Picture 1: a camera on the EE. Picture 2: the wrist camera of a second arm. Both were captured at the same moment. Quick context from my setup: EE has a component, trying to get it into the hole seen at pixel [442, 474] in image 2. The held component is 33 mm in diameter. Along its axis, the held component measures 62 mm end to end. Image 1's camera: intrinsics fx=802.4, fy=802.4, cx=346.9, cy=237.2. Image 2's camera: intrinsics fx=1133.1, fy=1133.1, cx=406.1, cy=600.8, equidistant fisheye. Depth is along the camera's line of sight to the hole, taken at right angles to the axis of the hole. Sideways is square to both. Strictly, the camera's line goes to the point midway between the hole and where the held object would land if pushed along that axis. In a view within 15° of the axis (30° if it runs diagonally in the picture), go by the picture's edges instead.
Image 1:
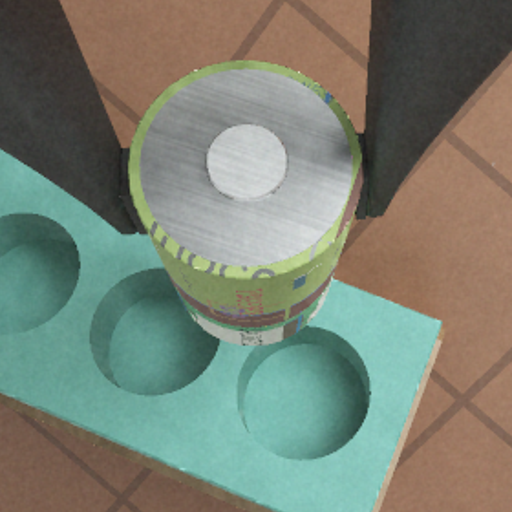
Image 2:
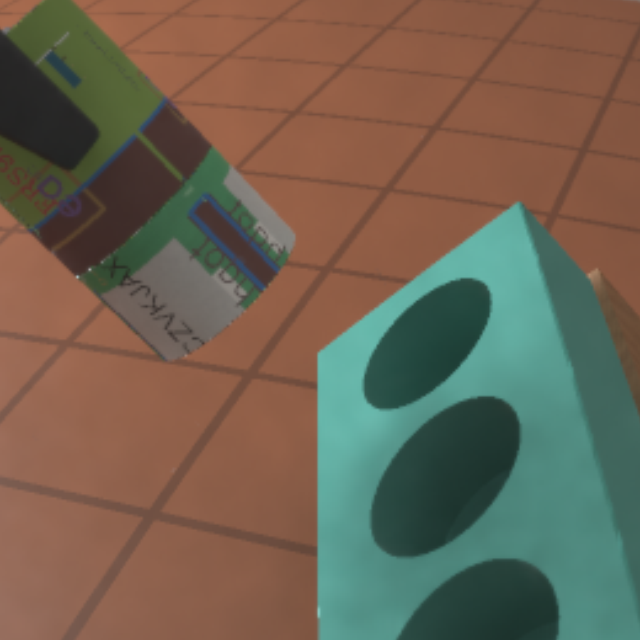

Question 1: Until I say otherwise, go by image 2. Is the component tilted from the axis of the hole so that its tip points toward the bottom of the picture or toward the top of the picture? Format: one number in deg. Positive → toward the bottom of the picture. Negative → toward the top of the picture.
5
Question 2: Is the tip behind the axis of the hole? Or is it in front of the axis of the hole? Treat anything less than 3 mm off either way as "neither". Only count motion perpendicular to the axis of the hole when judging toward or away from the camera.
behind
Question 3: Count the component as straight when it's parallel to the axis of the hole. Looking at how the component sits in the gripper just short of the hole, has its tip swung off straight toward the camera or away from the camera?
Its tip has swung 4° toward the camera.
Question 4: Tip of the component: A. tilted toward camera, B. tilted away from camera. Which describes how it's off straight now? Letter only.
A
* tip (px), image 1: x=253, y=269
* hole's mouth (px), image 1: x=156, y=330
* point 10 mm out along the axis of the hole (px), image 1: x=148, y=319
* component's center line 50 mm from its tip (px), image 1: x=248, y=190
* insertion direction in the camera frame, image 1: [-0.02, 0.36, 0.93]
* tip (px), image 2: x=227, y=295
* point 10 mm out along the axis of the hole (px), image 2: x=405, y=442
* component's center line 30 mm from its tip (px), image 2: x=112, y=178
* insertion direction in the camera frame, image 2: [0.65, 0.49, 0.58]
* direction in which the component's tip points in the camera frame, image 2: [0.61, 0.58, 0.53]
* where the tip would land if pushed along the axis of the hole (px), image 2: x=379, y=424
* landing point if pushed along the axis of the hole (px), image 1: x=267, y=321
